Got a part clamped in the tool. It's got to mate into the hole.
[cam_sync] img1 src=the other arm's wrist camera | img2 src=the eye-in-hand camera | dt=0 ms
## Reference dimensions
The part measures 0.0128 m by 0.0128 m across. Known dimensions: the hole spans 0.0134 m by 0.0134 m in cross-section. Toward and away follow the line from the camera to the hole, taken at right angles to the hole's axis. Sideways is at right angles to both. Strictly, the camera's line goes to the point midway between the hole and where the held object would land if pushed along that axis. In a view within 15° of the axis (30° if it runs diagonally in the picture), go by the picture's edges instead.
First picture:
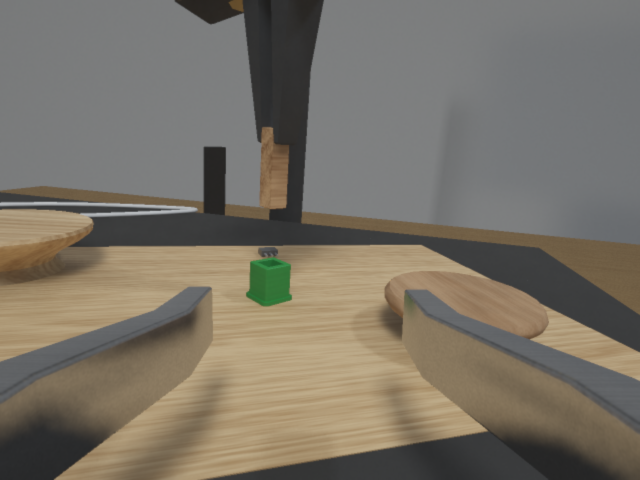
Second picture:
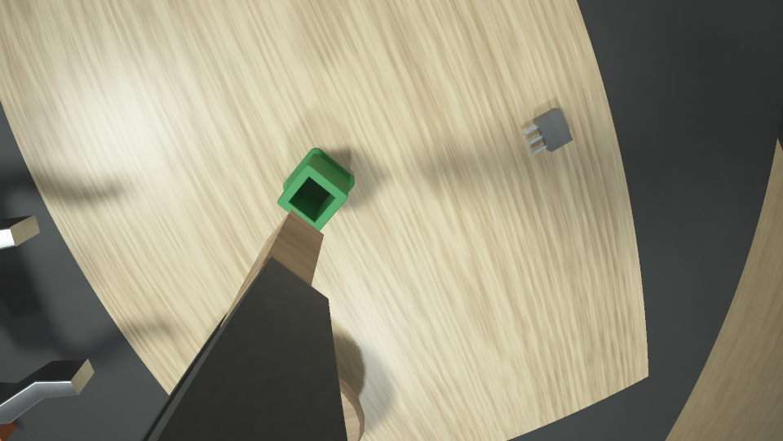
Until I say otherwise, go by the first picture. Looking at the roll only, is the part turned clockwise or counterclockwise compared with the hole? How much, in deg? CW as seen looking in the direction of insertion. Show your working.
Across its tip, its midline runs from [265, 207] to [279, 206]
Matched to the hole, that would run from [265, 207] to [279, 206]
So it's rolled about 0°
=> 0°
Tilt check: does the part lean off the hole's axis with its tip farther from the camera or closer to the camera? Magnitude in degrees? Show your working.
If it were straight, the part would be seen about 81° from end-on
It's seen about 81° from end-on
Its back end leans 81 - 81 = 0°
=> 0°
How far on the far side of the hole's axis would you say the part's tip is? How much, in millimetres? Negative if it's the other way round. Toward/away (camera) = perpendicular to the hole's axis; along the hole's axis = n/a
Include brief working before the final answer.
The first picture: tip at [272, 207], hole at [270, 262]
The second picture: tip at [295, 236], hole at [311, 199]
Let g be the gap along the axis, d the offset away from the first picture's camera, and s the offset to the right in the first picture
s ≈ -0.2 mm
In the first picture it looks 37.3 mm out along the axis: 0.96 g + 0.29 d = 37.3
In the second picture it looks -0.3 mm across the axis (right is positive): 0.79 d + 0.61 s = -0.3
Solving: g = 38.9 mm, d = -0.2 mm
=> -0.2
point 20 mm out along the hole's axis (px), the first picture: [271, 234]
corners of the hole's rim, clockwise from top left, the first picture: [257, 261], [272, 259], [284, 263], [268, 266]
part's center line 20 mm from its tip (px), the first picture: [273, 177]
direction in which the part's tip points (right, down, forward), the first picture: [-0.07, 0.97, 0.23]
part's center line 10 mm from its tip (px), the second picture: [290, 249]
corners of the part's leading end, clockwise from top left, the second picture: [291, 210], [322, 234], [299, 261], [269, 238]
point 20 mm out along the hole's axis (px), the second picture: [304, 216]
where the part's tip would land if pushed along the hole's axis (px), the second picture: [311, 199]
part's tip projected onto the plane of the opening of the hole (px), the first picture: [270, 262]
